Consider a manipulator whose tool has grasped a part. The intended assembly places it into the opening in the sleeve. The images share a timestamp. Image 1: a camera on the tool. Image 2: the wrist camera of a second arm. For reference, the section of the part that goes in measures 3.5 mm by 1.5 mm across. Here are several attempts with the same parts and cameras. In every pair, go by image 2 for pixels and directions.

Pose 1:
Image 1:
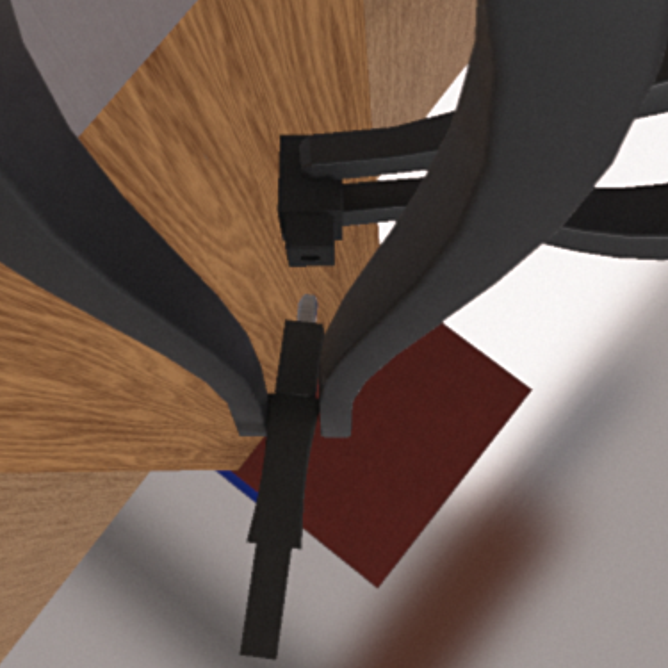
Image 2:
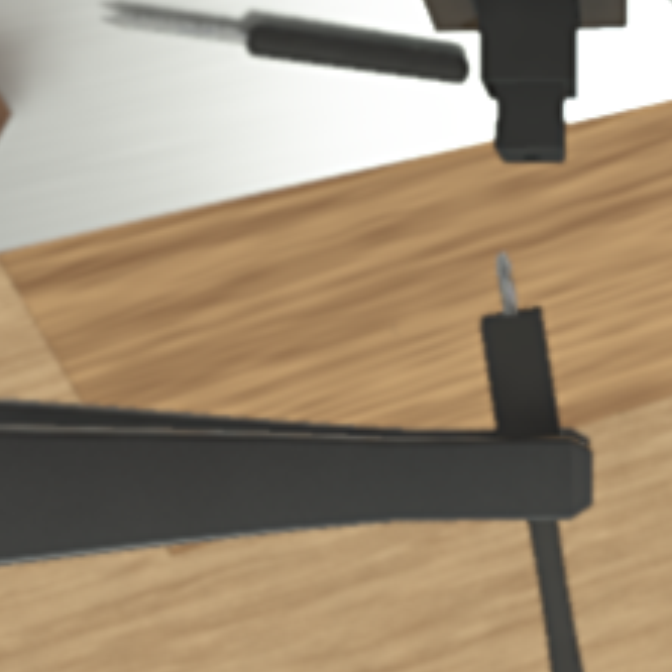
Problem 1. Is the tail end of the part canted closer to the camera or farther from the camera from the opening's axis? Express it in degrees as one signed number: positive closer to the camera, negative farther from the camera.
-7
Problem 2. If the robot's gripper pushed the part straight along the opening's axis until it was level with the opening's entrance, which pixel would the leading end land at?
[502, 158]
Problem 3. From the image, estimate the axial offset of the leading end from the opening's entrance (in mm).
10 mm

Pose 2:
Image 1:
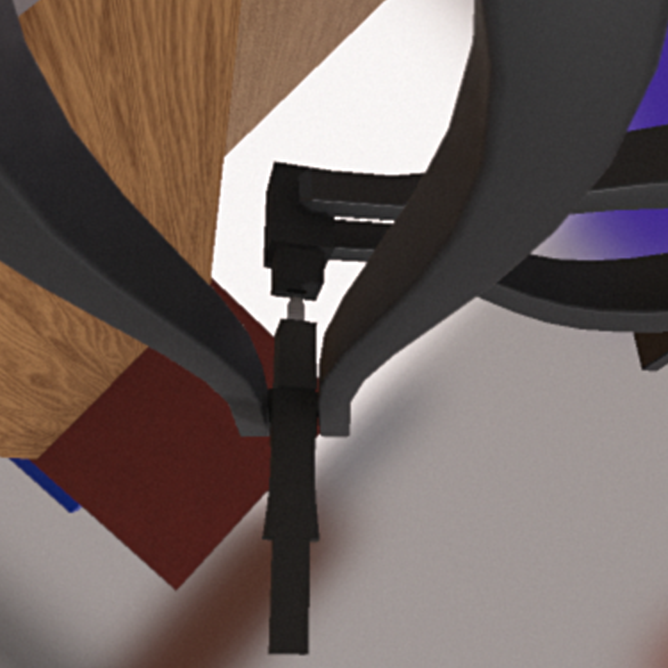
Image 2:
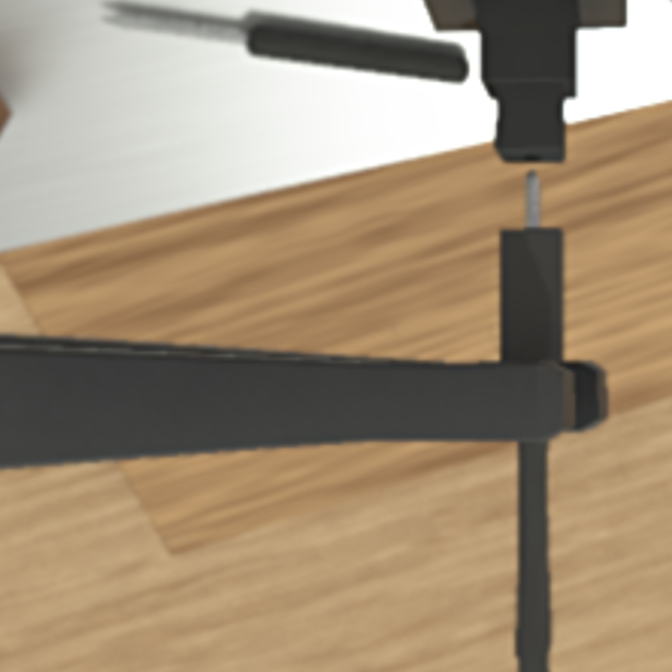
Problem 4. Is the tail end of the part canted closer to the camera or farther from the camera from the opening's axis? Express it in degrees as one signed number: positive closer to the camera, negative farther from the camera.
0
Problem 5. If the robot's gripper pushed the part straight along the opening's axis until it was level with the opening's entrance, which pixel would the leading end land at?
[532, 158]
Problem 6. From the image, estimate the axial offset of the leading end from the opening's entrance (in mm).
1 mm

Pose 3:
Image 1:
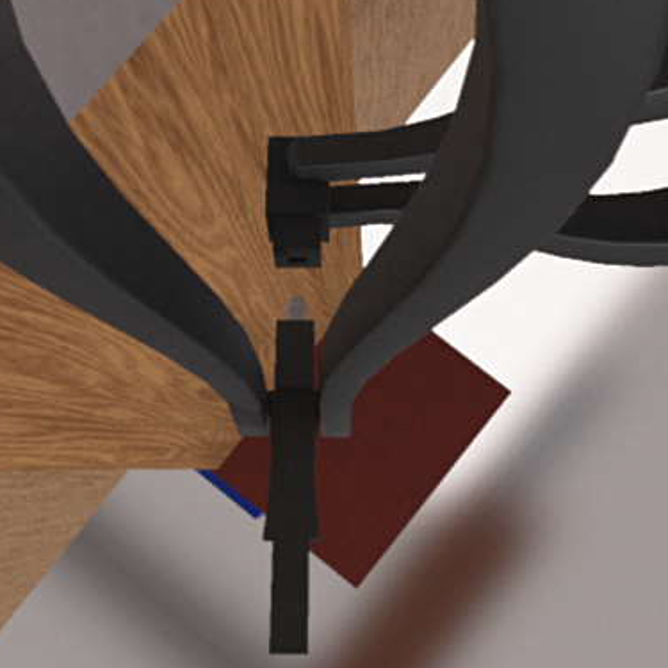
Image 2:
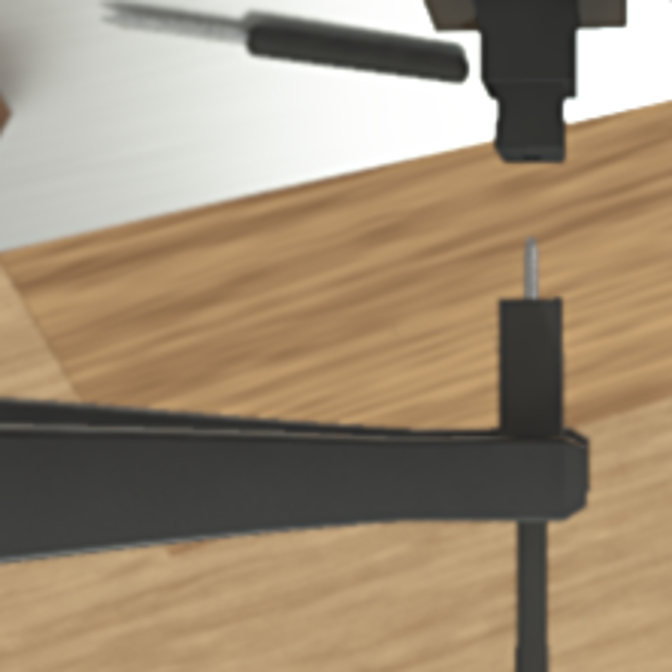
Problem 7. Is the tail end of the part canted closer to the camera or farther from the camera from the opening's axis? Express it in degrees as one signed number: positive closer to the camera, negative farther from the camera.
0
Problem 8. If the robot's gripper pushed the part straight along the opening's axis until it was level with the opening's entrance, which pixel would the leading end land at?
[531, 157]
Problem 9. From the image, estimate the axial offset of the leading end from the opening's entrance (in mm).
8 mm

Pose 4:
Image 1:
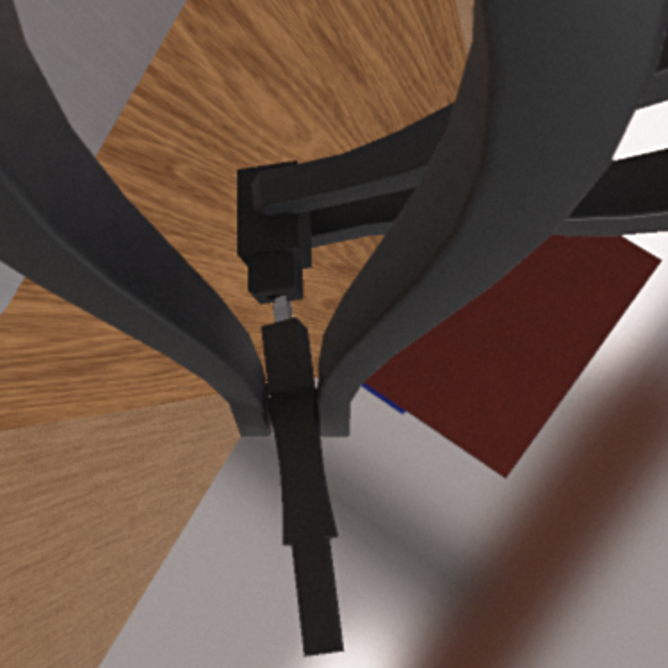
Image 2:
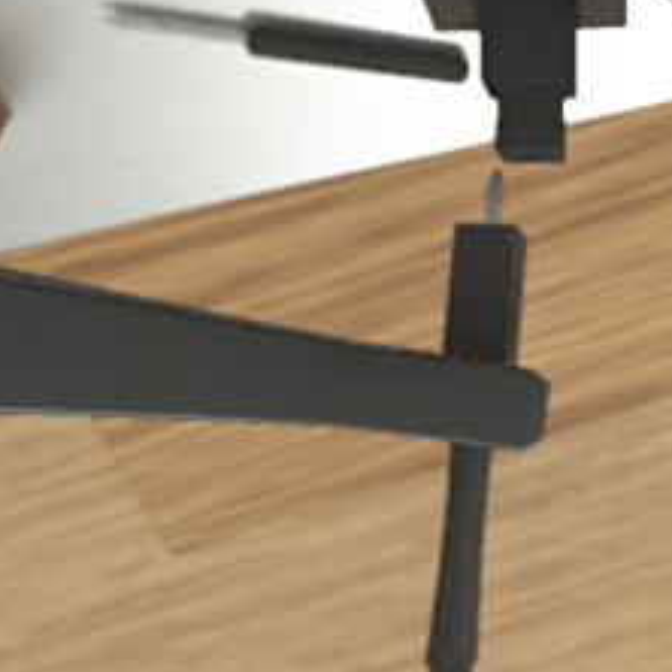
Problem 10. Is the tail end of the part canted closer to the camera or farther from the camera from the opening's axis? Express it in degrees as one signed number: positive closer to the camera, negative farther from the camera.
7
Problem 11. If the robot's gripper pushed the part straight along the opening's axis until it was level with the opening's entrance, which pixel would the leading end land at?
[497, 155]
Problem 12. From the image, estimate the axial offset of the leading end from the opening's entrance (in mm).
2 mm
